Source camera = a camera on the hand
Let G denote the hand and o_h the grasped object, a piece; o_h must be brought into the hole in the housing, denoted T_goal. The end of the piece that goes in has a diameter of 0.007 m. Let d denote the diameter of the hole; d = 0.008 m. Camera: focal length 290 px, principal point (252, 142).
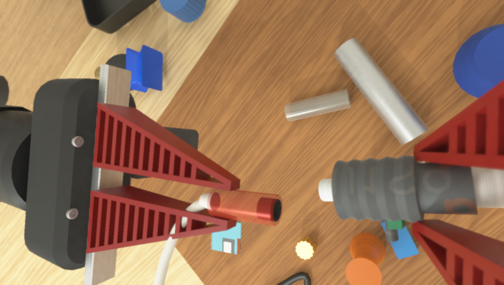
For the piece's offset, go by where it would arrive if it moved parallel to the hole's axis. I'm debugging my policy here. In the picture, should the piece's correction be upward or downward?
Downward
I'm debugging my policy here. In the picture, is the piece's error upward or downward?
Upward
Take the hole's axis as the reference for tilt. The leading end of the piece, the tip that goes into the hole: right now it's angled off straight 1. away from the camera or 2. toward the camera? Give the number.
1
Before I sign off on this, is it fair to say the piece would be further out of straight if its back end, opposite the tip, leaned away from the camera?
No
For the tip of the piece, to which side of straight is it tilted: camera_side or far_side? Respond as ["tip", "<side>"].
["tip", "far_side"]
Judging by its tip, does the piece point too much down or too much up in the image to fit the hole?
down
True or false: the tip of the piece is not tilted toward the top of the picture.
True
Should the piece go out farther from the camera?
Yes
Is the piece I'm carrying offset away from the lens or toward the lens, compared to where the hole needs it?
It's offset toward the lens.
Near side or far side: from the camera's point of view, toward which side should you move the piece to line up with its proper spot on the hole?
Far side
